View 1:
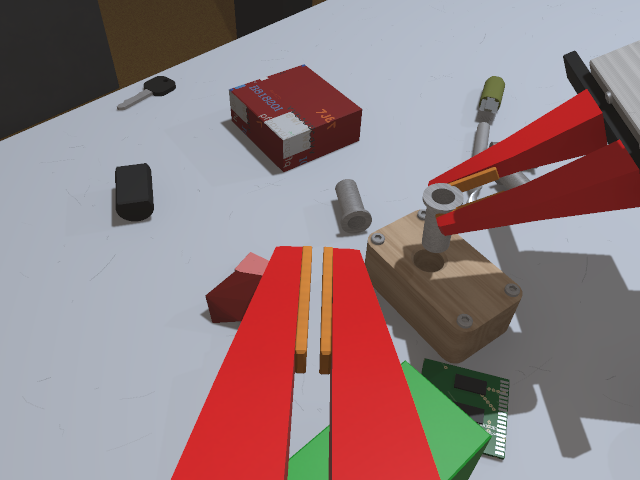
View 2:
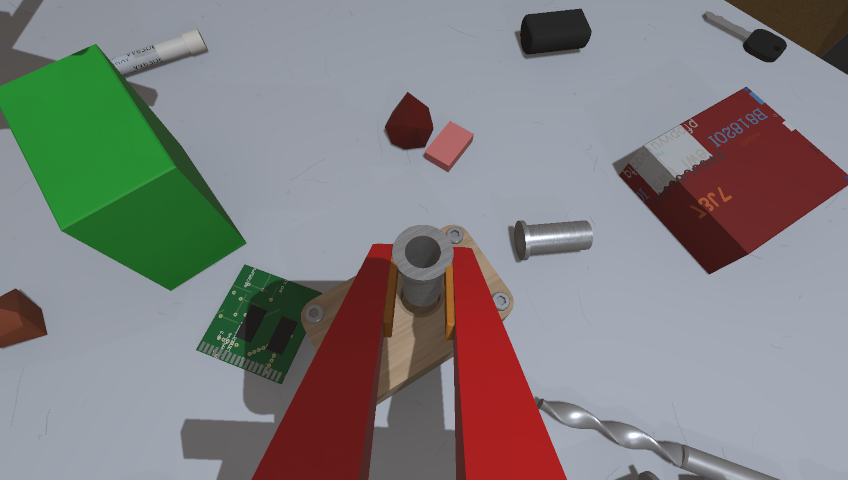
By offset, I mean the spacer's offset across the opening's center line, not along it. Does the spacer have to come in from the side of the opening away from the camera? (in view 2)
No
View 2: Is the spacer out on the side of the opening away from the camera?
No
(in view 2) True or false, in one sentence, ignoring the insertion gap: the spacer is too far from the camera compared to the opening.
False, it is not too far from the camera.
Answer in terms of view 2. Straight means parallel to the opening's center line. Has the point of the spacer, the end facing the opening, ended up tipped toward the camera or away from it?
Toward the camera
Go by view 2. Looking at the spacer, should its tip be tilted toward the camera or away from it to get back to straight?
away
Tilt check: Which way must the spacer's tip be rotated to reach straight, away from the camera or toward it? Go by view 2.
The tip must be rotated 3.6° away from the camera.
